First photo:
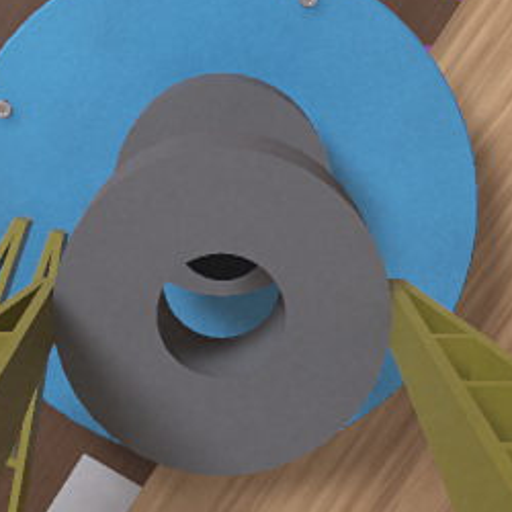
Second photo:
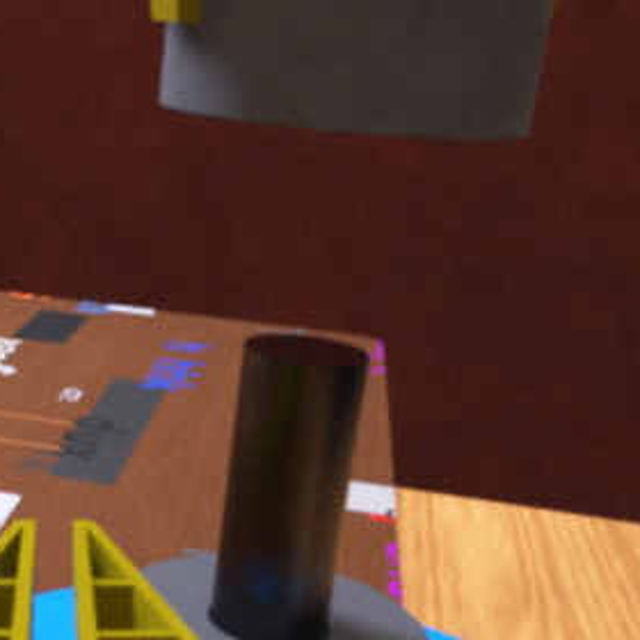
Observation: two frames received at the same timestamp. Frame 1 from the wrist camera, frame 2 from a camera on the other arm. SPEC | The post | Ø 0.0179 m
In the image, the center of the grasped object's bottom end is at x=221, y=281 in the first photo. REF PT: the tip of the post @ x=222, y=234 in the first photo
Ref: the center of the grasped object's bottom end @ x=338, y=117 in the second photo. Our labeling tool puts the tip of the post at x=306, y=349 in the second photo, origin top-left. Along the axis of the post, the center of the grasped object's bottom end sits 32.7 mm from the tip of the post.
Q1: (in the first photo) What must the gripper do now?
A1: It's lined up and straight, so slide it straight on.
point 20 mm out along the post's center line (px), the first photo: x=222, y=261
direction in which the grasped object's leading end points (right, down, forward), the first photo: [0.03, -0.18, 0.98]
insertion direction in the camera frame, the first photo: [0.02, -0.18, 0.98]
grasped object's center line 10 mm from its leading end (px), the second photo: x=349, y=41
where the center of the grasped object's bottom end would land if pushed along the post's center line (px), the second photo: x=305, y=349
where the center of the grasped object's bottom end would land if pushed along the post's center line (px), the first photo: x=221, y=234
